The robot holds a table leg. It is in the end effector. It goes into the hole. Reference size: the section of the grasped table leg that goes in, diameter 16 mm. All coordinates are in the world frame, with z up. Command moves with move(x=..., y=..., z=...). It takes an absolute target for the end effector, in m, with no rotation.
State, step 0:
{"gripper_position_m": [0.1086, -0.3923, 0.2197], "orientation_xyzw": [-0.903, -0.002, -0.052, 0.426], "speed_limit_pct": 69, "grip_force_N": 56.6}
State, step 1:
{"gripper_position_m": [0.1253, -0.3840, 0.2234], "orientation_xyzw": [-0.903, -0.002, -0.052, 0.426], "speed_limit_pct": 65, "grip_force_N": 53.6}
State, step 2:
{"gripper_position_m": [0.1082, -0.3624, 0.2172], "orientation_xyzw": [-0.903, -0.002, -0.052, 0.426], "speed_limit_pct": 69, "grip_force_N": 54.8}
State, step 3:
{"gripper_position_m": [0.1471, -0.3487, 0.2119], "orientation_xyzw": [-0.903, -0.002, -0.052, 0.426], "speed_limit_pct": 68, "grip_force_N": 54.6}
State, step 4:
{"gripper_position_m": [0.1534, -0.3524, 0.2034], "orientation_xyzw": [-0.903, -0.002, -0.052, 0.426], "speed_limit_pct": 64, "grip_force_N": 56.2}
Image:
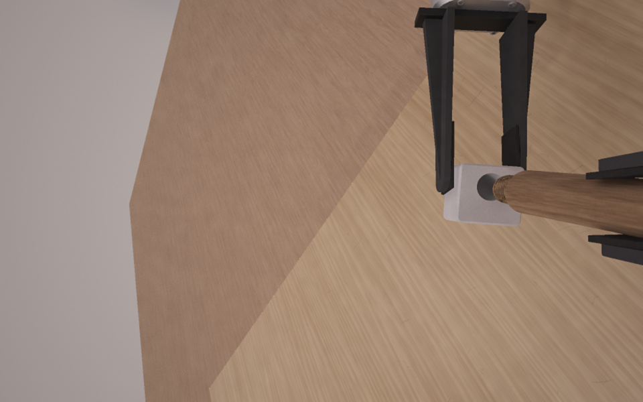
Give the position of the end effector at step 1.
[0.1253, -0.3840, 0.2234]
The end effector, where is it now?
[0.1534, -0.3524, 0.2034]
